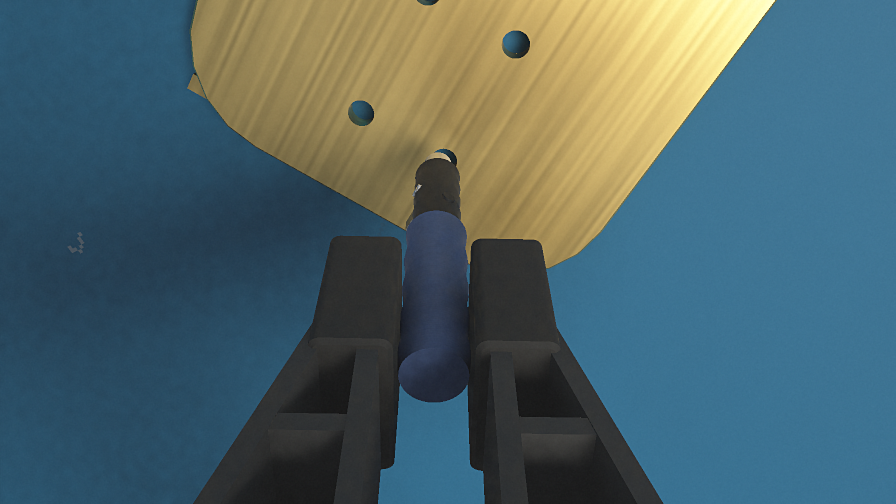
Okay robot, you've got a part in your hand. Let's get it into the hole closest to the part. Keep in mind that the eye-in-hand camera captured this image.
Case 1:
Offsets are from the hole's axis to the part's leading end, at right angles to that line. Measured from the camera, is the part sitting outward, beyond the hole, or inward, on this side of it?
Inward
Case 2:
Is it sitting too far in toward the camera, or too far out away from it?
Too far in toward the camera
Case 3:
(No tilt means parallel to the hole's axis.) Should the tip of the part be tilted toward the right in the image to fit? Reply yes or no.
yes
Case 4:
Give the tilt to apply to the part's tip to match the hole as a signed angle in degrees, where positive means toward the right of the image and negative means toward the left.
+8°
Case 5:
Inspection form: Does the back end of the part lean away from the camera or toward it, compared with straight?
The back end leans 3° away from the camera.
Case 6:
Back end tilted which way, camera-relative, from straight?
Away from the camera.
